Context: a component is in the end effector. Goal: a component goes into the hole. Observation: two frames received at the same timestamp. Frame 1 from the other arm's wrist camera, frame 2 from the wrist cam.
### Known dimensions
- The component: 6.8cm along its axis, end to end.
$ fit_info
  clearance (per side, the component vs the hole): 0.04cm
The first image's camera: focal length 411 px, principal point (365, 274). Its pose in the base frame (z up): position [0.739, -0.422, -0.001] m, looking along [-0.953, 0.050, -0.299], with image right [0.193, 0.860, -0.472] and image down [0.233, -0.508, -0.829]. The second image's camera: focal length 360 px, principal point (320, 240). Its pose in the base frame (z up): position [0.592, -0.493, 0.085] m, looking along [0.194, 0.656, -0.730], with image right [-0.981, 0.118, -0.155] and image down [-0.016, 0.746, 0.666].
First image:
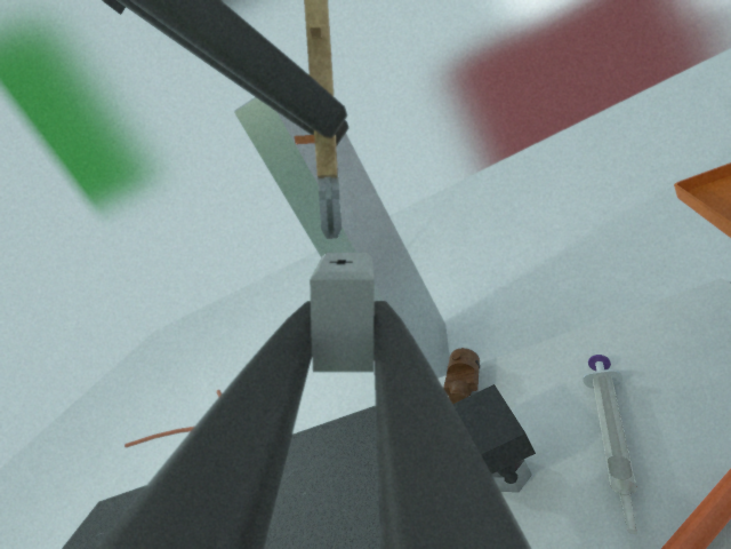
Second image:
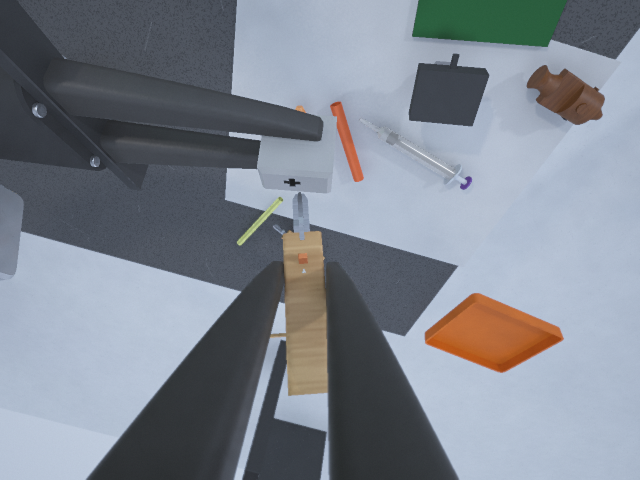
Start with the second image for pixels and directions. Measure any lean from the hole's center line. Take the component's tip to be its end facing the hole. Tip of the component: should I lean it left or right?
Right.
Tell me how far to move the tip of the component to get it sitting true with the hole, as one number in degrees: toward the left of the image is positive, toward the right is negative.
-8°
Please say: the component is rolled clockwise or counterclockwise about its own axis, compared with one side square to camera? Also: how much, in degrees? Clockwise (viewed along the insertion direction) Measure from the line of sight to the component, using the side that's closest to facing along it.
Hard to tell from this view: probably between 24° clockwise and 7° counterclockwise. I'd look again from closer, or from another side.
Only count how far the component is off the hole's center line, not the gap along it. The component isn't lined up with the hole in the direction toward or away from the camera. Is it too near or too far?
Too near
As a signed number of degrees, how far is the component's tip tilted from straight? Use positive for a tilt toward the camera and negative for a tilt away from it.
-4°
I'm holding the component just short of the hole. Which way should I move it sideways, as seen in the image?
Left.
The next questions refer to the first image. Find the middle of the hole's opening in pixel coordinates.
(341, 262)
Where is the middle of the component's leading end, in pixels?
(332, 238)
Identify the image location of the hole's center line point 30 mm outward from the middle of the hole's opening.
(339, 147)
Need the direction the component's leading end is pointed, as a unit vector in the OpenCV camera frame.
[0.06, 0.99, 0.09]
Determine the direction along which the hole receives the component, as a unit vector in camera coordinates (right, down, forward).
[0.00, 0.97, 0.24]
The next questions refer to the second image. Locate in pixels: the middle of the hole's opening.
(292, 182)
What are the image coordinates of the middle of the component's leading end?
(299, 194)
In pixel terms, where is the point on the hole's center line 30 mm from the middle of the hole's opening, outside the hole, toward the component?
(283, 257)
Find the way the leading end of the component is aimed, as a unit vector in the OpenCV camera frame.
[-0.07, -0.92, 0.38]
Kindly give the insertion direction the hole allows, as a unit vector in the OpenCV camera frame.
[0.08, -0.94, 0.32]
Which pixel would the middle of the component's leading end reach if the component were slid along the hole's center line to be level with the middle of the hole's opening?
(301, 180)
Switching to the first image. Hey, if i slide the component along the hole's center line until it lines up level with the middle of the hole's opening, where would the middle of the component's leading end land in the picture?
(332, 259)
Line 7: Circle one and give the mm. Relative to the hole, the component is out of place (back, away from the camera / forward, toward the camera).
Back, away from the camera, 4 mm
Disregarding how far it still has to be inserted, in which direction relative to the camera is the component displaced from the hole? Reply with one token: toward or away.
away
